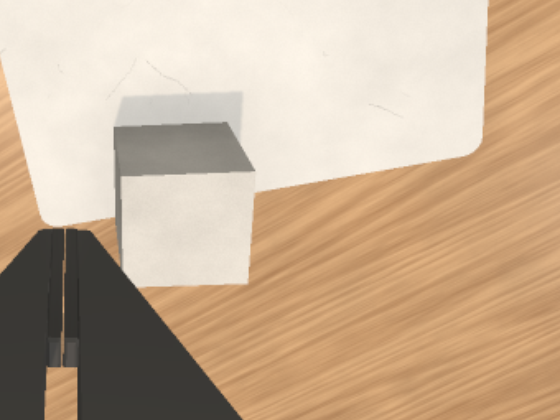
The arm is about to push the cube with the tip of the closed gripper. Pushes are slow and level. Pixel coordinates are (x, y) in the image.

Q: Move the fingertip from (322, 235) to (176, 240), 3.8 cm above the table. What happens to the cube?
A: It slides, and turns clockwise by about 35° (seen from above).
